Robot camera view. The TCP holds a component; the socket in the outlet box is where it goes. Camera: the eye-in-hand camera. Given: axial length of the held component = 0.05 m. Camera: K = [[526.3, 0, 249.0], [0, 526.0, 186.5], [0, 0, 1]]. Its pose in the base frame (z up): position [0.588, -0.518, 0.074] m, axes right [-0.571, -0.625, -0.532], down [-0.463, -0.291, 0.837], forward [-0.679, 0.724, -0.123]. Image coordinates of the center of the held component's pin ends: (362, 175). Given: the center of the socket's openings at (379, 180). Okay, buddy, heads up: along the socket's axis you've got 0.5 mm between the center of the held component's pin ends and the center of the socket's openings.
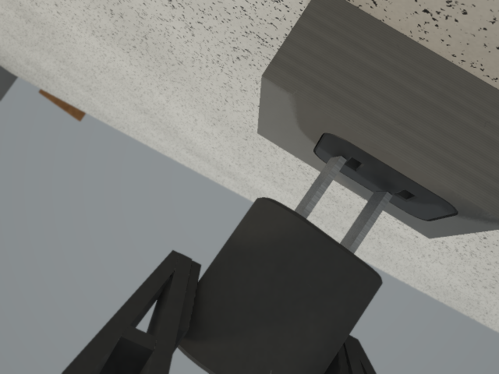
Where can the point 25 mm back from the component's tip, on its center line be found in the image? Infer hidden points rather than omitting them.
(296, 271)

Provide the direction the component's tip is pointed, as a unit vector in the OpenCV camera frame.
[0.57, -0.81, 0.13]

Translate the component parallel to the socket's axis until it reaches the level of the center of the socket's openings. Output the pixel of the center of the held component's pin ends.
(363, 173)

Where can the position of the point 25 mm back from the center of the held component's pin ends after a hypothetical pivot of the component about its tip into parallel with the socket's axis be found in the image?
(301, 274)

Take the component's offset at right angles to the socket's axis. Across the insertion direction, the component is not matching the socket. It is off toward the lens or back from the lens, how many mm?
Back from the lens, 1.7 mm.

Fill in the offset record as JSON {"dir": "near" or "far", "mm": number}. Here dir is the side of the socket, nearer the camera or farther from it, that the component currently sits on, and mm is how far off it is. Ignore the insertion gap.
{"dir": "far", "mm": 1.7}

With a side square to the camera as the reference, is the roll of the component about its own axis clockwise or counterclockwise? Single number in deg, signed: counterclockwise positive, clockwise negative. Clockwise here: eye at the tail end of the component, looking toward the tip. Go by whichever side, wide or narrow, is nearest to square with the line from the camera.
-18.5

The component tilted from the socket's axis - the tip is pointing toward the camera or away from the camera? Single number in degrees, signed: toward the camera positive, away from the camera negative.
-0.6

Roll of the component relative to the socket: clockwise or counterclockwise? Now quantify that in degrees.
13.6 deg clockwise

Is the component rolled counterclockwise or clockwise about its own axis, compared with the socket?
Clockwise

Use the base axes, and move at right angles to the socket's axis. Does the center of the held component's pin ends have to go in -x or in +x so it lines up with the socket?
-x

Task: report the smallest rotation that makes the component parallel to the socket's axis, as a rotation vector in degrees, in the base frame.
[2, -2, 0]

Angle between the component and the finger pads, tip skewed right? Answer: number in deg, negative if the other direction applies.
8.8

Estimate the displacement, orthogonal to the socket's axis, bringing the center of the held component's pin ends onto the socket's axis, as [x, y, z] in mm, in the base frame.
[-0.8, -3.9, 0.0]
